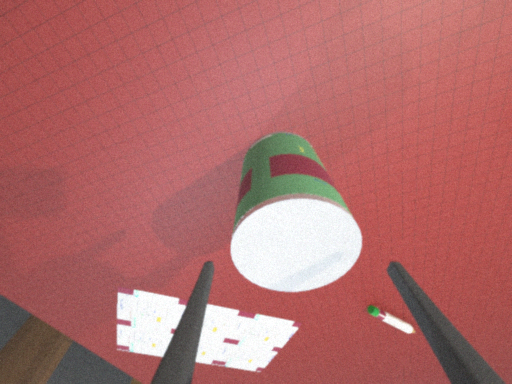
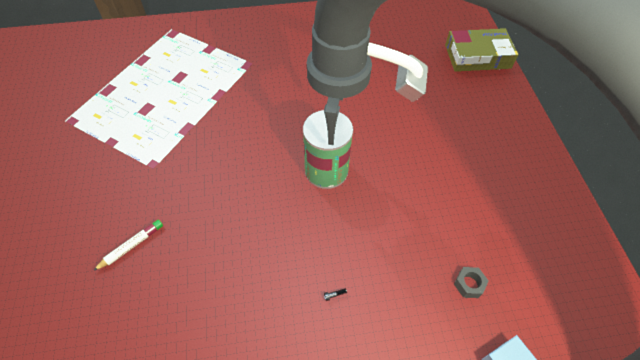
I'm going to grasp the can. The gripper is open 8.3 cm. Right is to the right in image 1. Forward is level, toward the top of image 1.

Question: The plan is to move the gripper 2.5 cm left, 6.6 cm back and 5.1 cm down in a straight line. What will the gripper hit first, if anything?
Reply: The can
